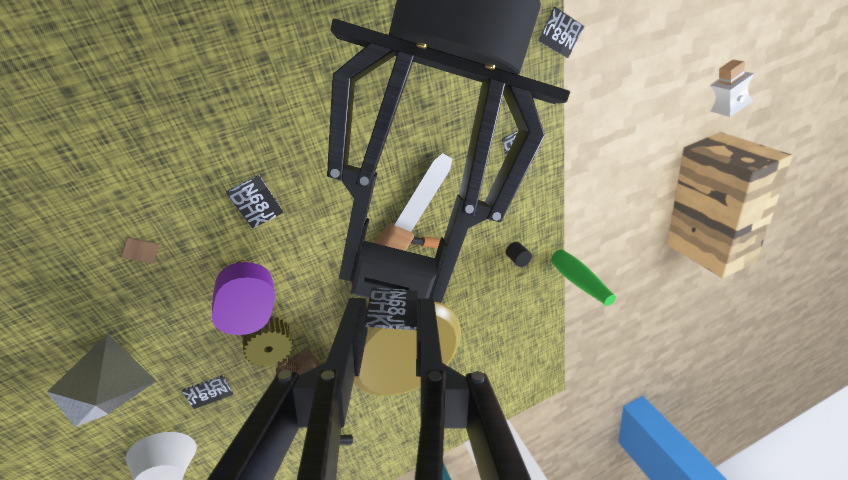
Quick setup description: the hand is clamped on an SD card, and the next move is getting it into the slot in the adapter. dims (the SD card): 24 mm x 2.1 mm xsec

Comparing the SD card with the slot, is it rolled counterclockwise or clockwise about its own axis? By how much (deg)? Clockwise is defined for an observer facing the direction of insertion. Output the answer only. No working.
counterclockwise, 11°
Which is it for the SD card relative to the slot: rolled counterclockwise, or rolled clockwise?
counterclockwise
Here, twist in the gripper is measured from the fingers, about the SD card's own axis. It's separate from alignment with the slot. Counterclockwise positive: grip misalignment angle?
-4°
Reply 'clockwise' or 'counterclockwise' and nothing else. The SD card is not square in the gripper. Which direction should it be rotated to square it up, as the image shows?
counterclockwise
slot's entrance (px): [386, 285]
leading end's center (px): [394, 290]
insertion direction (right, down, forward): [0.00, -0.41, 0.91]
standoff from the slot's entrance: 6.6 mm
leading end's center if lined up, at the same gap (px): [385, 291]
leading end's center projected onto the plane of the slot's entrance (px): [395, 284]
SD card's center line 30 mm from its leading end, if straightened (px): [390, 324]
